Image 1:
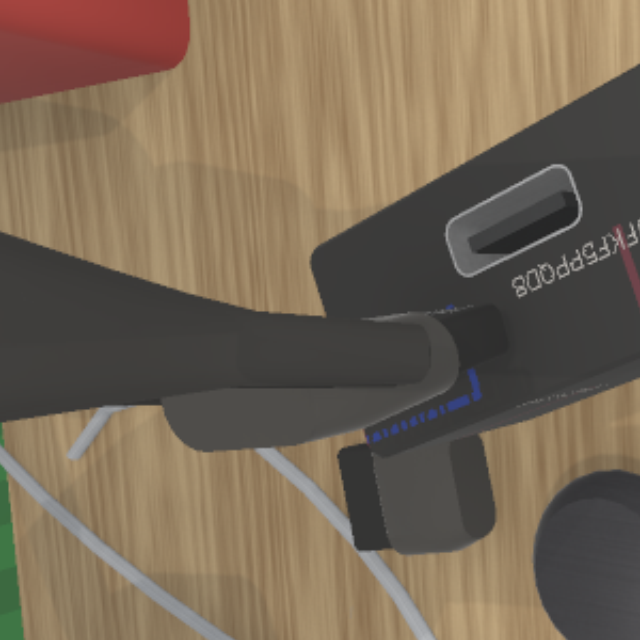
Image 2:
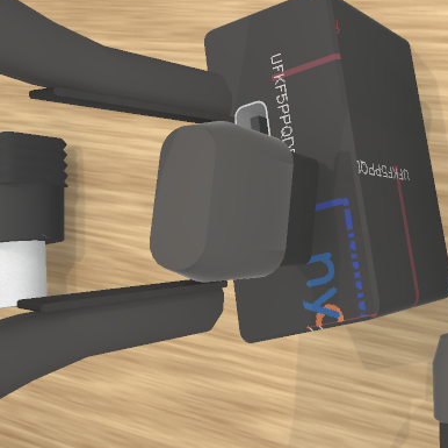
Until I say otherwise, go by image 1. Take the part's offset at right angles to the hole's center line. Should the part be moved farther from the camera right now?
No

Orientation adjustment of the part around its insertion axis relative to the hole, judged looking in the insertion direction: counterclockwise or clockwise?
counterclockwise

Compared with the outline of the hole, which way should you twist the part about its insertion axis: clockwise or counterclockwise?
Twist it counterclockwise.

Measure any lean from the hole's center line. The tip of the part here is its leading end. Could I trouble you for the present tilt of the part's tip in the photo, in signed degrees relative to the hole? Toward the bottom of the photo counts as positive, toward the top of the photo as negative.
-10°

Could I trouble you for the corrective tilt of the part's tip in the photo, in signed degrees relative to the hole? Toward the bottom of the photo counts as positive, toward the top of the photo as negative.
+10°

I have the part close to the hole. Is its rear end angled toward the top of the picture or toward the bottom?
Bottom

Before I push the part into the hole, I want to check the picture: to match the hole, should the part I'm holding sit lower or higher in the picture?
higher

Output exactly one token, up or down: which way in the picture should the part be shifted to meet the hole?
up

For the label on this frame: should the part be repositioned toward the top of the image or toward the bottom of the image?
Top

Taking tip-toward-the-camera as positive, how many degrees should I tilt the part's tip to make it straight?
4 degrees
